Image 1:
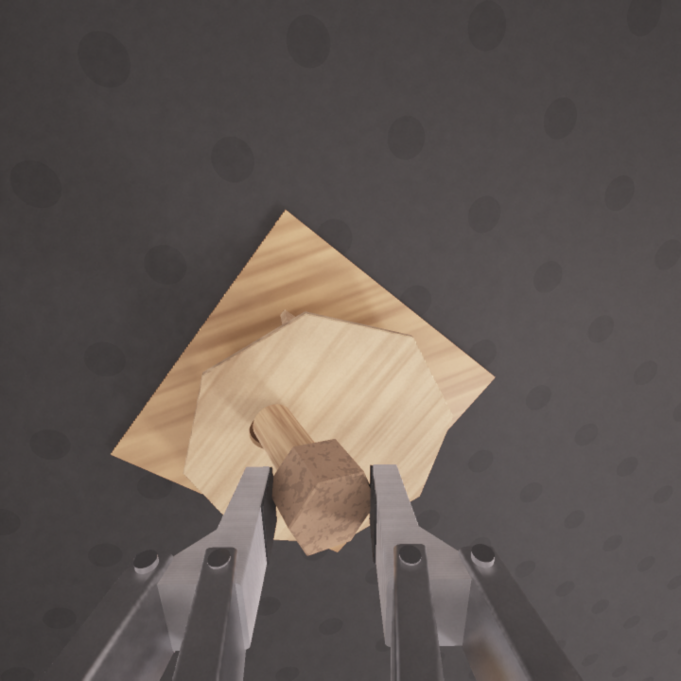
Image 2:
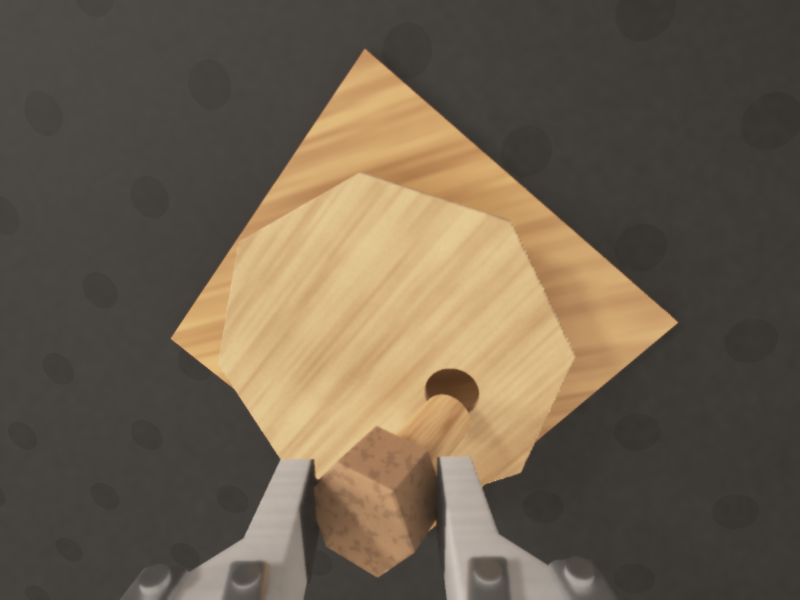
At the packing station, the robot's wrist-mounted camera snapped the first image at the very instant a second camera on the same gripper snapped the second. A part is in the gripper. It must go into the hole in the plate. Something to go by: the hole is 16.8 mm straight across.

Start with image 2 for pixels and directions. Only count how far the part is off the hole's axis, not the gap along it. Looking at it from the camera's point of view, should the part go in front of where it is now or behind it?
front
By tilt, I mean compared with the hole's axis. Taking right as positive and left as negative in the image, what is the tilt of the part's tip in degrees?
18.0°
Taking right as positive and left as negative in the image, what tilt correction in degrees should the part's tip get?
-18.0°
